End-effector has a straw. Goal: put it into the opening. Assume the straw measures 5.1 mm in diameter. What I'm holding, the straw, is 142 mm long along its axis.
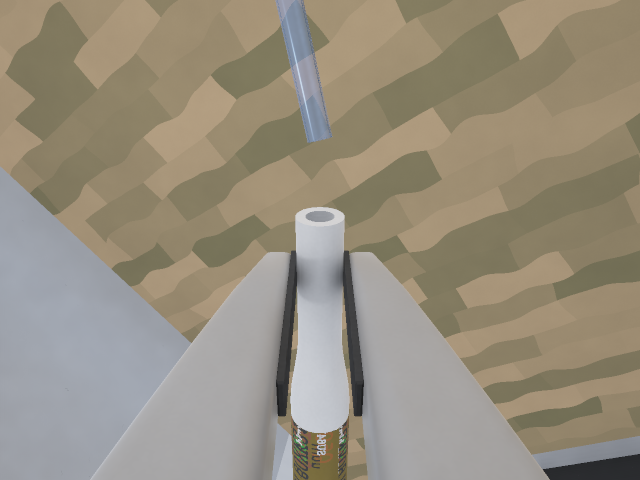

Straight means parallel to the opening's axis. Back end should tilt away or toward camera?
toward

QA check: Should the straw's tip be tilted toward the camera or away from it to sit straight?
The tip should be tilted 9.7° away from the camera.
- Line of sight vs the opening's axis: 67.1°
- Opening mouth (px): [320, 216]

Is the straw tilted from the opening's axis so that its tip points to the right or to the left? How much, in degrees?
Right, 12.7°

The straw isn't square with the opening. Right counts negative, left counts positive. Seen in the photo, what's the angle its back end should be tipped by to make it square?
-12.7°
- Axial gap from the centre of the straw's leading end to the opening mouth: 17.0 mm
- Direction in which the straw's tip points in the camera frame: [0.22, 0.94, 0.27]
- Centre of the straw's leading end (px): [320, 139]
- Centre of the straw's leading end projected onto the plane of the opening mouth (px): [320, 217]
